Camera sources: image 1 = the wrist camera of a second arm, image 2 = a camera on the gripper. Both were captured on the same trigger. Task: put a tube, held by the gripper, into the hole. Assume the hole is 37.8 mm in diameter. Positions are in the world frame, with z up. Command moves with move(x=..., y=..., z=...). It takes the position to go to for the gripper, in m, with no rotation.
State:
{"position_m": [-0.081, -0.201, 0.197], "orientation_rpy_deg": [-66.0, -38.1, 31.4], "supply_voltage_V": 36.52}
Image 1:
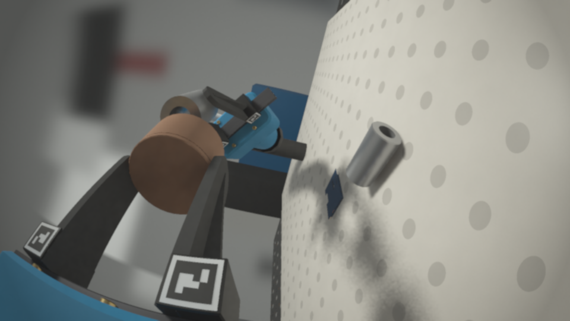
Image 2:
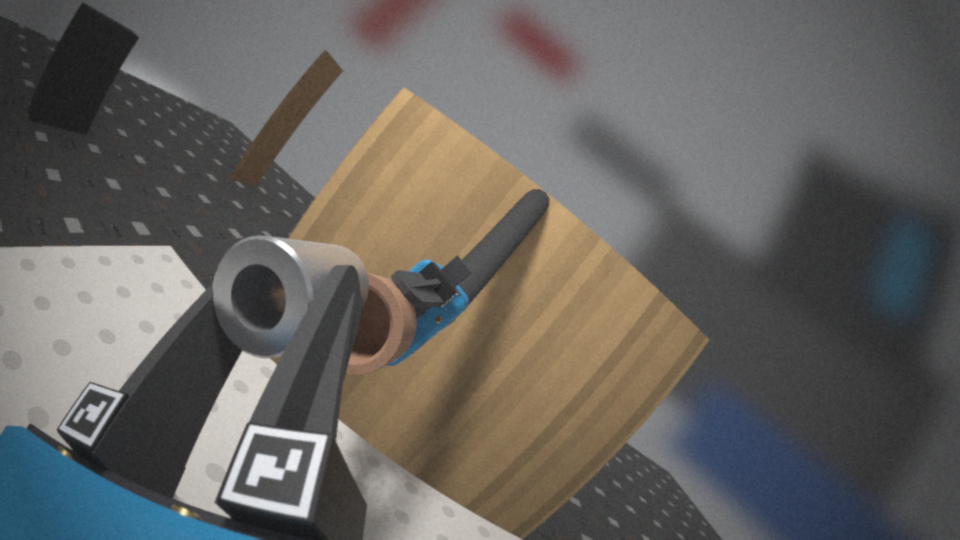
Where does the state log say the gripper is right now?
[-0.081, -0.201, 0.197]
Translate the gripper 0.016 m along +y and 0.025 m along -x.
move(x=-0.106, y=-0.185, z=0.197)
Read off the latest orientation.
[-66.0, -38.1, 31.4]
